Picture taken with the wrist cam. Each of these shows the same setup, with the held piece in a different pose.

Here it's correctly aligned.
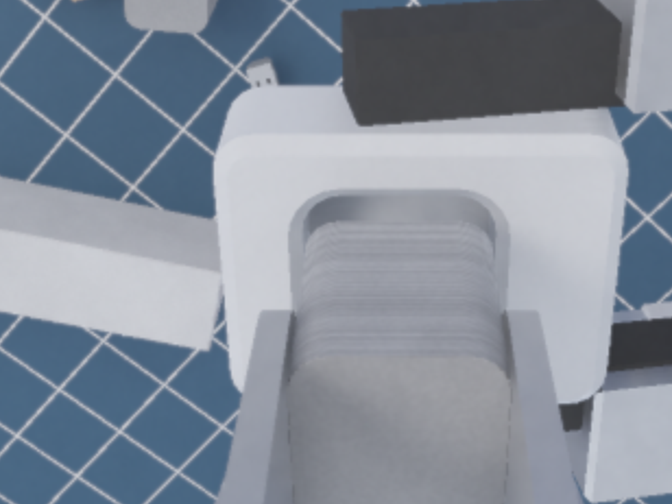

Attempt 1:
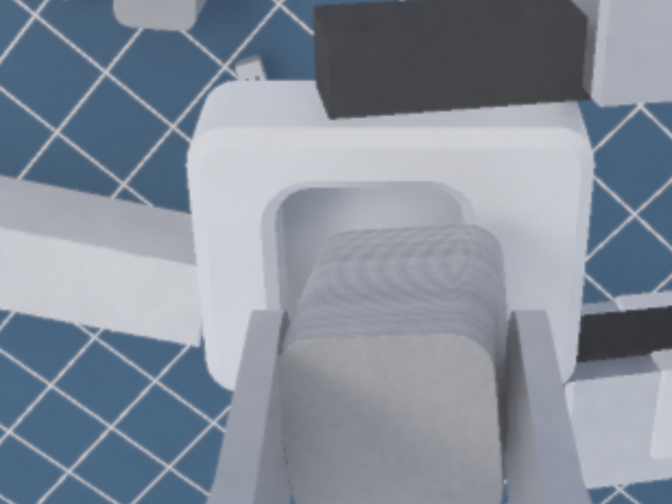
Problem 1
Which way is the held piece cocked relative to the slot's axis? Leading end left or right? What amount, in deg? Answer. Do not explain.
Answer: Right, 6°
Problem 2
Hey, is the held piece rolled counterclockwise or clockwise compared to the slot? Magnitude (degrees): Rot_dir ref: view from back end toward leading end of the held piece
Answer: Counterclockwise, 6°
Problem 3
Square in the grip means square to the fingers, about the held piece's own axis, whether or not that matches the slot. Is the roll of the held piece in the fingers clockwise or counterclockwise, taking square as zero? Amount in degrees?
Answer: Counterclockwise, 6°
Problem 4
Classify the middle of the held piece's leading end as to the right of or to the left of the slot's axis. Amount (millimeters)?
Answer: Right, 6 mm
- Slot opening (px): [370, 278]
